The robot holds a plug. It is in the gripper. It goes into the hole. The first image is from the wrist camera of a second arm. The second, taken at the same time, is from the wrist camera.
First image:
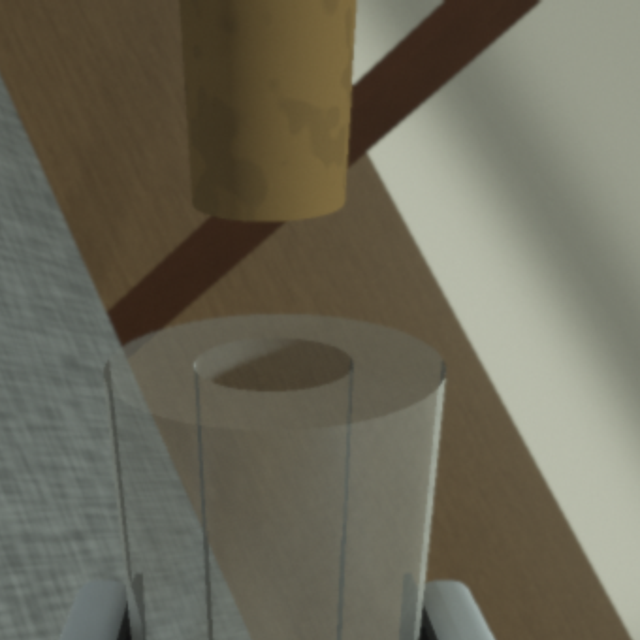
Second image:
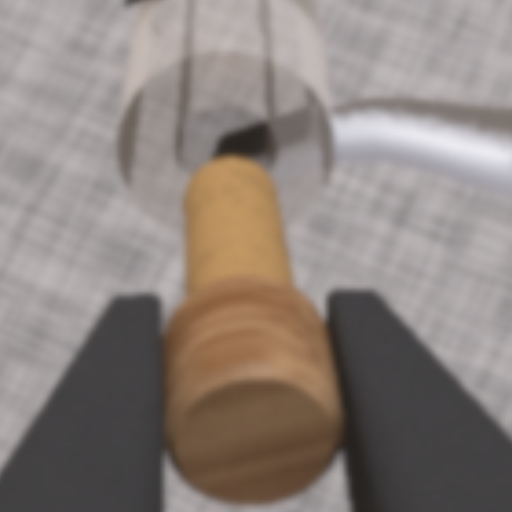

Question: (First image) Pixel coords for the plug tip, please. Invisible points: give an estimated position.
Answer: (268, 201)

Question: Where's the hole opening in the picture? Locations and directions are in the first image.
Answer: (273, 362)

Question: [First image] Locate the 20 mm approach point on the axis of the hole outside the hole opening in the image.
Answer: (272, 68)

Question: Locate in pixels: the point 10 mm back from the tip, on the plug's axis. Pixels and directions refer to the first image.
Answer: (268, 36)

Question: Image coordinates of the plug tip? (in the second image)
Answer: (230, 199)

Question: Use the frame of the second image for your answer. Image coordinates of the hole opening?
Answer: (225, 151)

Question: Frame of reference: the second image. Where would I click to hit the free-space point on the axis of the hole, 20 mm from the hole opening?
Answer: (224, 236)

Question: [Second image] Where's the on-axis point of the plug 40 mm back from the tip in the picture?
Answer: (250, 403)

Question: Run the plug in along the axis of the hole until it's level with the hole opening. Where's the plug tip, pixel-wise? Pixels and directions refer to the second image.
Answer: (231, 151)

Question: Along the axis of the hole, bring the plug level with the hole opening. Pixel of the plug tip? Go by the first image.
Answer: (269, 365)

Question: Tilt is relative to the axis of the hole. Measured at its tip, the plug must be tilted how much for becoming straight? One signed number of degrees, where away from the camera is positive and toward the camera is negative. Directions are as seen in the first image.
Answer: -3°

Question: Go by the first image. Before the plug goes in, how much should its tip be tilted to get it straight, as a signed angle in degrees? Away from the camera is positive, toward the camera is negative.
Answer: -3°
